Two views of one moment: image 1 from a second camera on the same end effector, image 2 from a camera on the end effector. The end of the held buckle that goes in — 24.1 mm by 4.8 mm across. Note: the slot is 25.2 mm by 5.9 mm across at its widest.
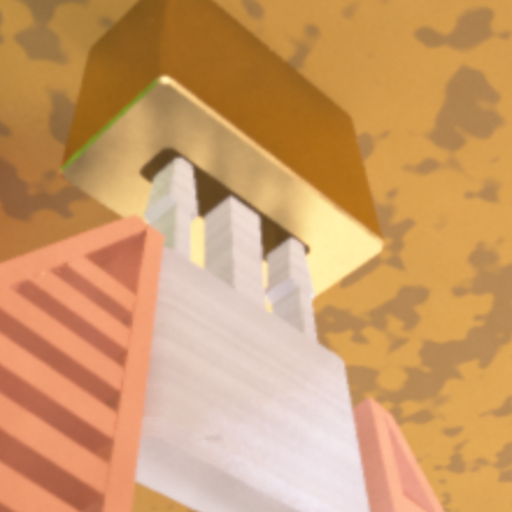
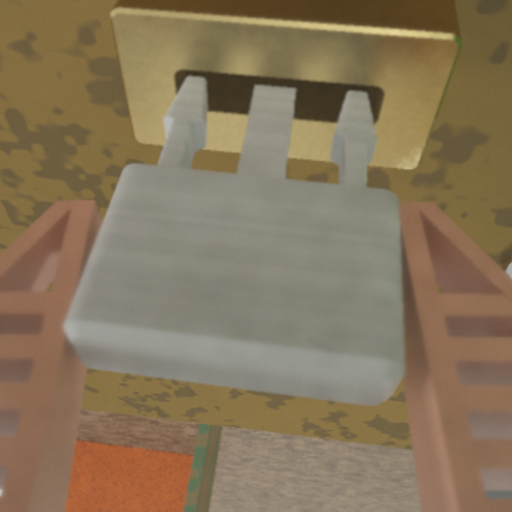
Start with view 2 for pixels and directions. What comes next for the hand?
It's lined up and straight, so slide it straight in.

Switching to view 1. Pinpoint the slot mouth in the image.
[228, 212]

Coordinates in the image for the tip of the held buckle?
[231, 213]

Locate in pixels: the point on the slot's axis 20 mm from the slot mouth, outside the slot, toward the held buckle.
[232, 346]

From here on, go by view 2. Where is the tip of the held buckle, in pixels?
[274, 100]

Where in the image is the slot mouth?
[277, 98]

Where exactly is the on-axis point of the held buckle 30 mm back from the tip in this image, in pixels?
[239, 308]

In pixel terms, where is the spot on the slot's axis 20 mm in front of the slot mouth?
[257, 221]

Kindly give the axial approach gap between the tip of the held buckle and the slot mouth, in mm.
0 mm

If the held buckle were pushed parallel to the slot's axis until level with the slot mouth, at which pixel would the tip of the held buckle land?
[275, 99]

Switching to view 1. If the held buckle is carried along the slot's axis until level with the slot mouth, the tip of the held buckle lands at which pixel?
[231, 212]
